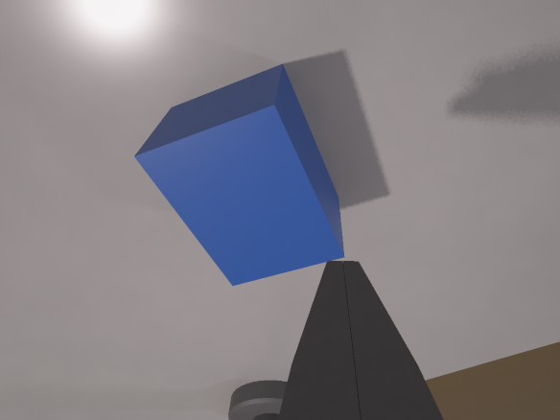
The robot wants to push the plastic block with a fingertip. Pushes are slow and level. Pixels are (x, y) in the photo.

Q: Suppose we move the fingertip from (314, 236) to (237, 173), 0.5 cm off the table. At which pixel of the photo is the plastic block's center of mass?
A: (256, 181)

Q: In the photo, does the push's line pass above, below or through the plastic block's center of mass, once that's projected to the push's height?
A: Below it

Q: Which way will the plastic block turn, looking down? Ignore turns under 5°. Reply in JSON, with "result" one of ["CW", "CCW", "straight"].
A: {"result": "CW"}
